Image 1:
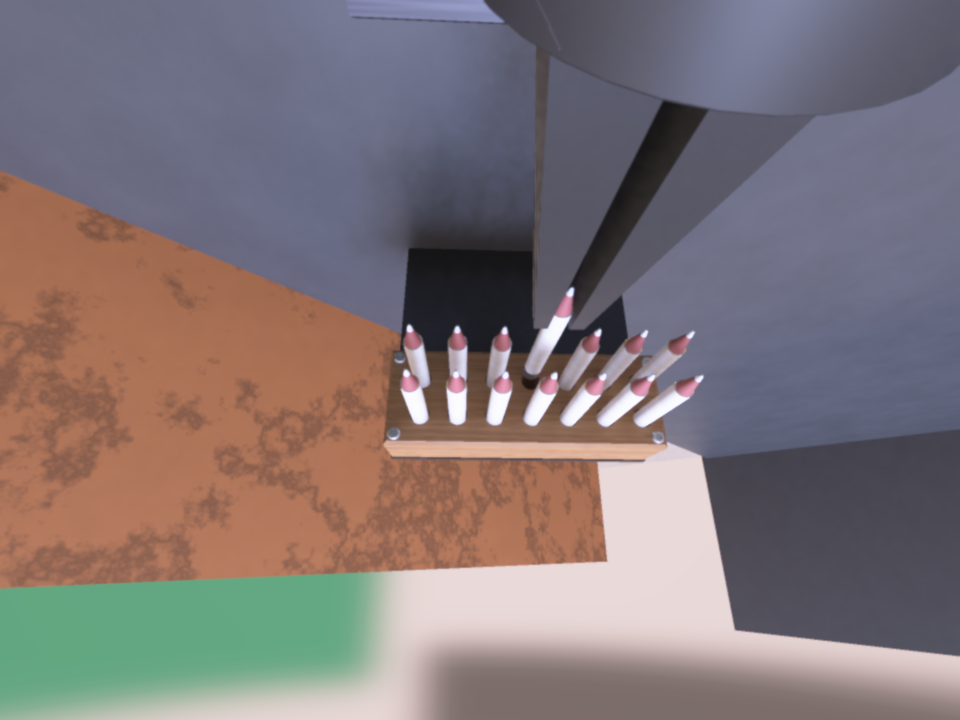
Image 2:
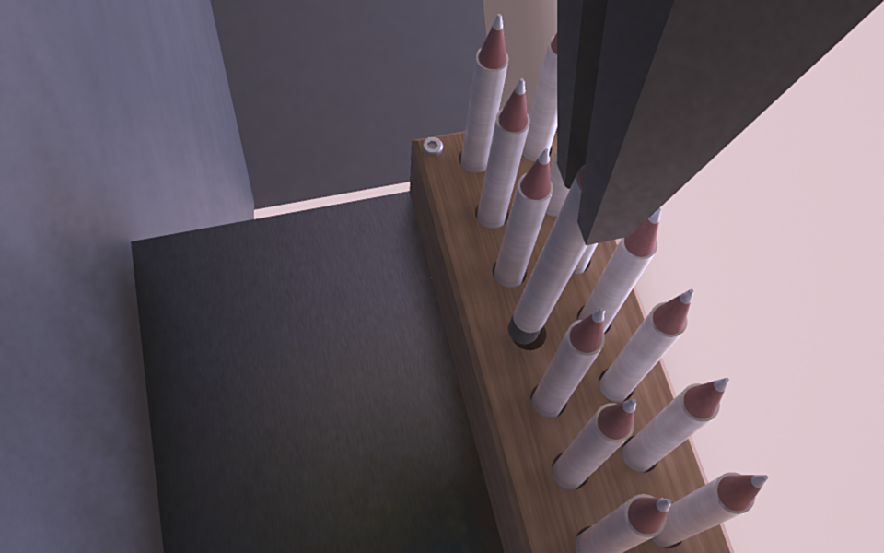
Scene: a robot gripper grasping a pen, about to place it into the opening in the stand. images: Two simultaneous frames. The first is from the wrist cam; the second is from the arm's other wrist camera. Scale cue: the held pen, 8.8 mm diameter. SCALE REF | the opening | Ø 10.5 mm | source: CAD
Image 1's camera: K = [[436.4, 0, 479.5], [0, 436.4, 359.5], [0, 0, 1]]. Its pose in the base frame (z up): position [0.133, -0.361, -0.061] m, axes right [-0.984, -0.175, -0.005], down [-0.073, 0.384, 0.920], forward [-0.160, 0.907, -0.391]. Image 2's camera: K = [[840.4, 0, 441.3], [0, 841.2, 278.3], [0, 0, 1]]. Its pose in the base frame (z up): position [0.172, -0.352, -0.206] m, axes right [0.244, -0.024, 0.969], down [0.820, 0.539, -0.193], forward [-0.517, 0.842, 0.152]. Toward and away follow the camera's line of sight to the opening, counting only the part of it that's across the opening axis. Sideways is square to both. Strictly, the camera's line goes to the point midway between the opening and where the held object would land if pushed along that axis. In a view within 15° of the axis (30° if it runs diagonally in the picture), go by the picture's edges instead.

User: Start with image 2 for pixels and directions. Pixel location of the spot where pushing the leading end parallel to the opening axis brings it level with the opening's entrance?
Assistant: (519, 338)

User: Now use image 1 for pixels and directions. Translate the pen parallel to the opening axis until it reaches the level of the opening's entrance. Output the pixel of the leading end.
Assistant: (529, 376)

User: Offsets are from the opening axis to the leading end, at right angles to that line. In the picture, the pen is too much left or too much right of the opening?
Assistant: Too much left

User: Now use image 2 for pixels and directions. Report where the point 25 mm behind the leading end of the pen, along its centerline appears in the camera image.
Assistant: (541, 293)

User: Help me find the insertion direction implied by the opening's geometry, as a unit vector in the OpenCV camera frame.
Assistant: [-0.06, 0.42, 0.91]

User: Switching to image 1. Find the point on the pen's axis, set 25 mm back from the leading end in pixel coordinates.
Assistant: (538, 356)

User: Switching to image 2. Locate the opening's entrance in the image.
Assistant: (528, 333)

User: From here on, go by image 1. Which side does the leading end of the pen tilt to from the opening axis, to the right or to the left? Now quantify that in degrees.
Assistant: 2° left

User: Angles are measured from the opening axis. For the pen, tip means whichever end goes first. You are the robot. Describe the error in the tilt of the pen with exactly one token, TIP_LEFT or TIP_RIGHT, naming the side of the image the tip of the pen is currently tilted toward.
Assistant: TIP_LEFT

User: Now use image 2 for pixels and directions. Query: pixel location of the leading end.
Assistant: (522, 330)

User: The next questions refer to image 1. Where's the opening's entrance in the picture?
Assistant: (530, 381)

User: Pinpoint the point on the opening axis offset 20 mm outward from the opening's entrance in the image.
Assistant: (536, 367)

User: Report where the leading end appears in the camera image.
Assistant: (530, 372)

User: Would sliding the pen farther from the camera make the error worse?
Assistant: Yes

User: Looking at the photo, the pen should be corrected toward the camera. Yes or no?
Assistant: Yes

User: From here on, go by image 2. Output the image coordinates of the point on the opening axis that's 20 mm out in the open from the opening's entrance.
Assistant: (539, 306)

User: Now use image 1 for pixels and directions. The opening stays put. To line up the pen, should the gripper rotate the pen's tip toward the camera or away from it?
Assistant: Rotate the tip 3° toward the camera.

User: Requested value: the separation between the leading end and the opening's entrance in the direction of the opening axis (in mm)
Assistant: 5.7
